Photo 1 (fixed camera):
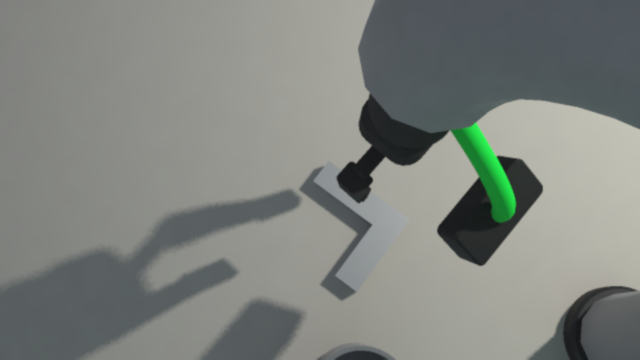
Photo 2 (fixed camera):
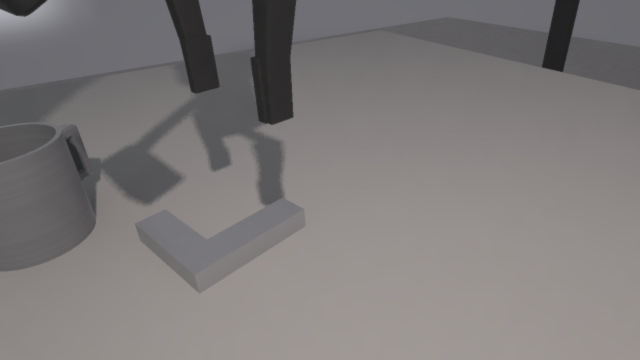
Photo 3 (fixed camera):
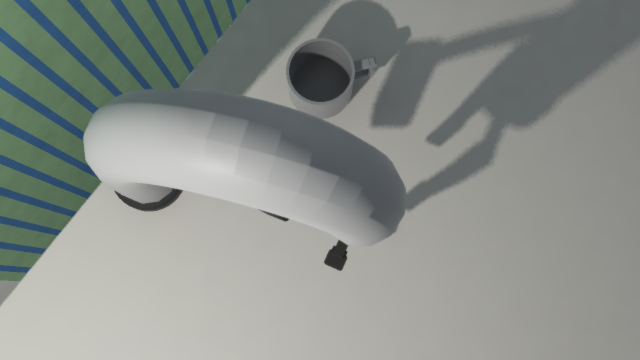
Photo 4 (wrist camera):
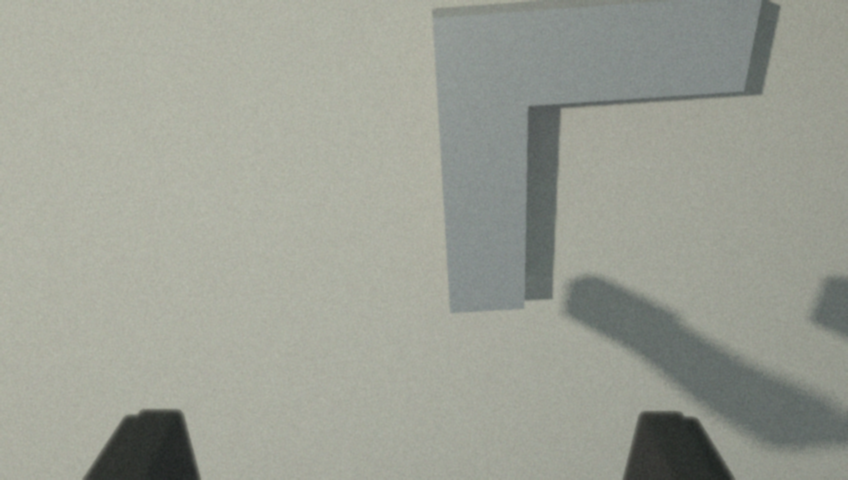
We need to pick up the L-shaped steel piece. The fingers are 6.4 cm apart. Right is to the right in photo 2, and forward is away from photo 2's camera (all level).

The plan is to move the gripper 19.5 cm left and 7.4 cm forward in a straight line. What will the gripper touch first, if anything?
Nothing
